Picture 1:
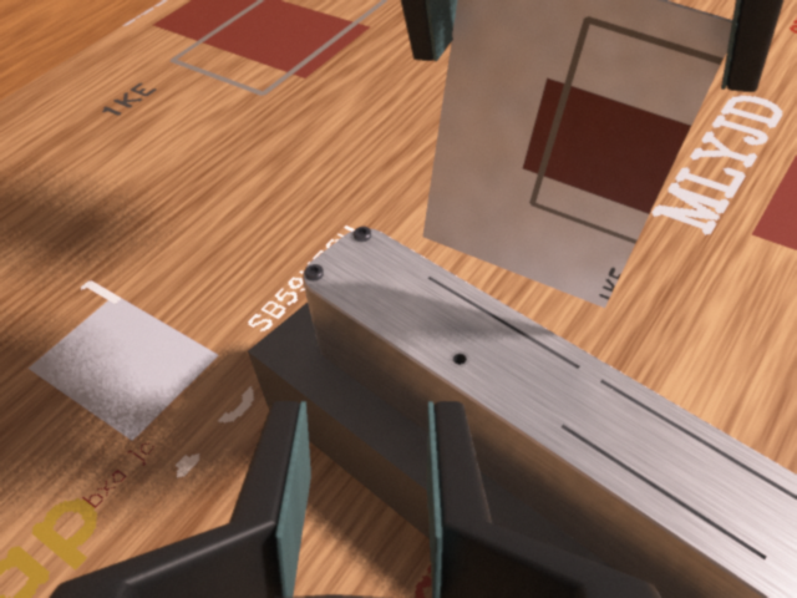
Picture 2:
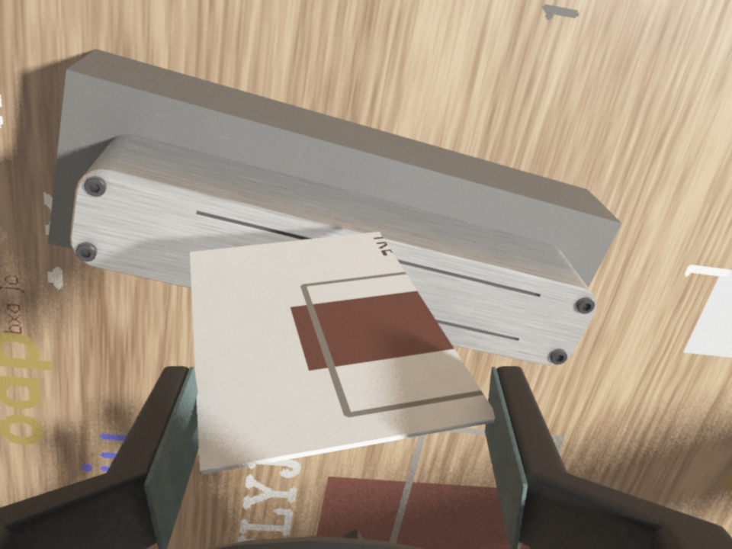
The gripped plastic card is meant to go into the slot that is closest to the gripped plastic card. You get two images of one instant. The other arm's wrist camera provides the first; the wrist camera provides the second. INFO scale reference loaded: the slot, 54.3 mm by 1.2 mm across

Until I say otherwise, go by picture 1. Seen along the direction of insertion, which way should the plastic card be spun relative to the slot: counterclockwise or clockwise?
It should be spun clockwise.
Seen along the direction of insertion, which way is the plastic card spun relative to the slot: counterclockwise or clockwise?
It's spun counterclockwise.
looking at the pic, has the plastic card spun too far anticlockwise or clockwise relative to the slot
anticlockwise
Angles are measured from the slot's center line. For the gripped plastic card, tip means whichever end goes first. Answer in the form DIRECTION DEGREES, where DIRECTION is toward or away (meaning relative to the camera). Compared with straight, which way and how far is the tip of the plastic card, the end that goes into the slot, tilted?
away 2
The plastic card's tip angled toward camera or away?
away
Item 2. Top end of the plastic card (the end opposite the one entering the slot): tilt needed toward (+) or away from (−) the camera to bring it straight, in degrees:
-2°
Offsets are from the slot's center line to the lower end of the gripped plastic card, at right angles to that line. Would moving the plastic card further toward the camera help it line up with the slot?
Yes
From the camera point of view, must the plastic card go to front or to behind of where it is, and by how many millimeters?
To front, 4 mm
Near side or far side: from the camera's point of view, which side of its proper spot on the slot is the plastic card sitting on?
Far side
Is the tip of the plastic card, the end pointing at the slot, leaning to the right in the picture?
No
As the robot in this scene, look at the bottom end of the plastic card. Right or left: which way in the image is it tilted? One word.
left
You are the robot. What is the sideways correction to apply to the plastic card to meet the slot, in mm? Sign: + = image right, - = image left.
-3 mm
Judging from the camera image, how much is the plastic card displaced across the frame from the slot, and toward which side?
3 mm toward the right
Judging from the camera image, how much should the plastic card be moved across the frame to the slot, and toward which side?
3 mm toward the left
